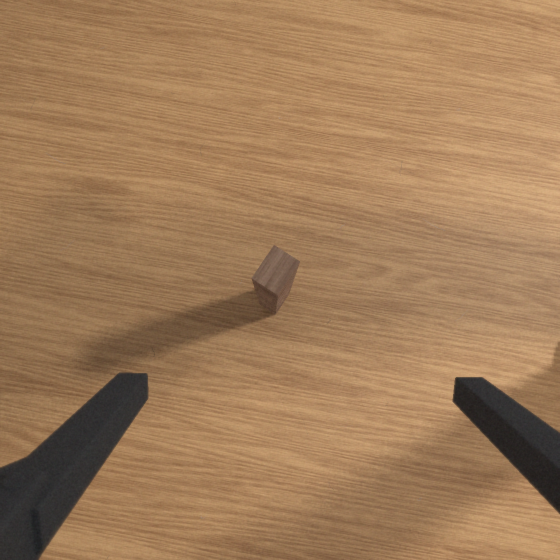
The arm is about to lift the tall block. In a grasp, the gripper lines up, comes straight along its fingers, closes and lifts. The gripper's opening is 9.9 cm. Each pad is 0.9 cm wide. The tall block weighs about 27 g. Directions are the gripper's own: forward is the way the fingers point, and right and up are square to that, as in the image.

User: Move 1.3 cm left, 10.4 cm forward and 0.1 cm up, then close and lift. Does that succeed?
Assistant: No

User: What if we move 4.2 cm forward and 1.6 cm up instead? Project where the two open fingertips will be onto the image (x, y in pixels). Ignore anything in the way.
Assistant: (179, 305) and (411, 309)
